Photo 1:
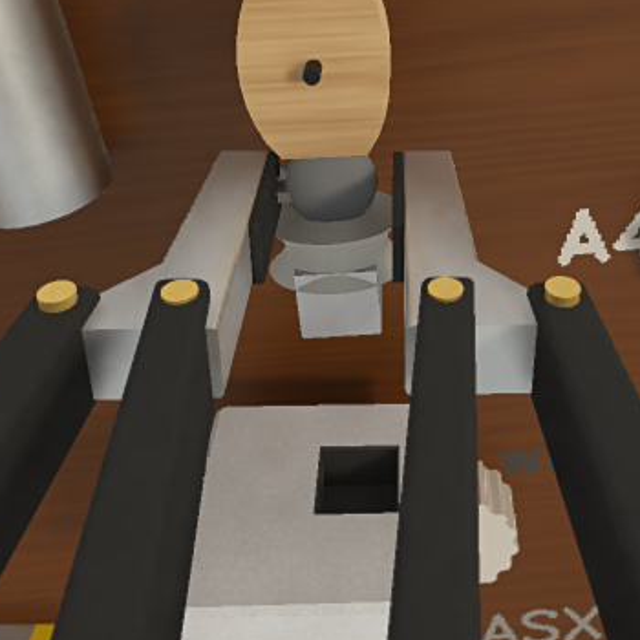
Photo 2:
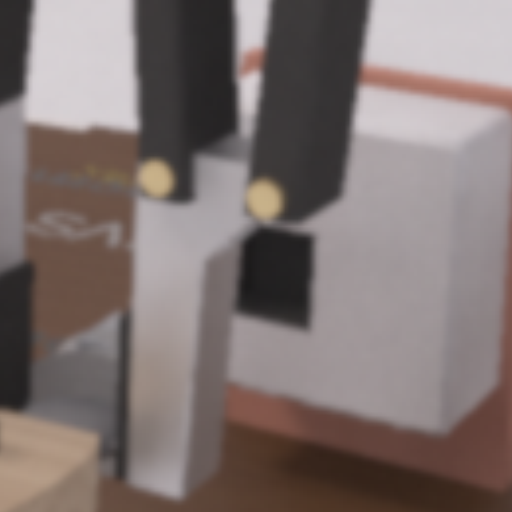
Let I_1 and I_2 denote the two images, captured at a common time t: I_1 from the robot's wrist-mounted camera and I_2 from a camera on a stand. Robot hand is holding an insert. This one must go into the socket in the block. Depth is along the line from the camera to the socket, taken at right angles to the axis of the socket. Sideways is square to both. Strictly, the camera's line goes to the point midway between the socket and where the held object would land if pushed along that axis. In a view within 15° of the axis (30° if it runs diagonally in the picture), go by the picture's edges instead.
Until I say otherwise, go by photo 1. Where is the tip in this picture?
(344,311)
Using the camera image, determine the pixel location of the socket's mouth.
(358,478)
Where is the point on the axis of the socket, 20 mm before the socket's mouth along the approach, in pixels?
(356,403)
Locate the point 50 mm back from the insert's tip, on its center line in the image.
(318,66)
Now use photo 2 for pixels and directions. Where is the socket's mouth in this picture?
(267,273)
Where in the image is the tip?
(160,365)
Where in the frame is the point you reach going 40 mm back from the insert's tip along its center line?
(32,460)
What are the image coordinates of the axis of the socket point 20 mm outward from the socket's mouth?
(211,308)
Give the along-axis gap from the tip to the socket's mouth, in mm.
41 mm
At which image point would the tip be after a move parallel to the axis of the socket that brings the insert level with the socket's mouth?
(278,289)
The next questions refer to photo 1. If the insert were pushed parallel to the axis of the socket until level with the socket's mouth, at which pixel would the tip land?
(348,469)
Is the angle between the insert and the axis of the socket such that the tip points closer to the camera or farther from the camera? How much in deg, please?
Farther, 0.6°
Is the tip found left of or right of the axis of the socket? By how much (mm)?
Left, 2 mm
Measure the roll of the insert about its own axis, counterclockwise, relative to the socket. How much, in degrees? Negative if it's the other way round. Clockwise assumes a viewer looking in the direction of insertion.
0.0
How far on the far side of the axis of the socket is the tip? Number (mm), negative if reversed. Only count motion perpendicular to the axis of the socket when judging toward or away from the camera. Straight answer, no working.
2
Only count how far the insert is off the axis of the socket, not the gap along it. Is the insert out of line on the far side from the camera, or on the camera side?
On the far side from the camera, 2 mm.
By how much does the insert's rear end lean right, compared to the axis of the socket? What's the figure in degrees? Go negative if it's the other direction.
-3.6
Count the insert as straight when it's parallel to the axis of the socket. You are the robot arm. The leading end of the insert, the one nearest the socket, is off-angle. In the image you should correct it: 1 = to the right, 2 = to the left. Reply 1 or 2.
2
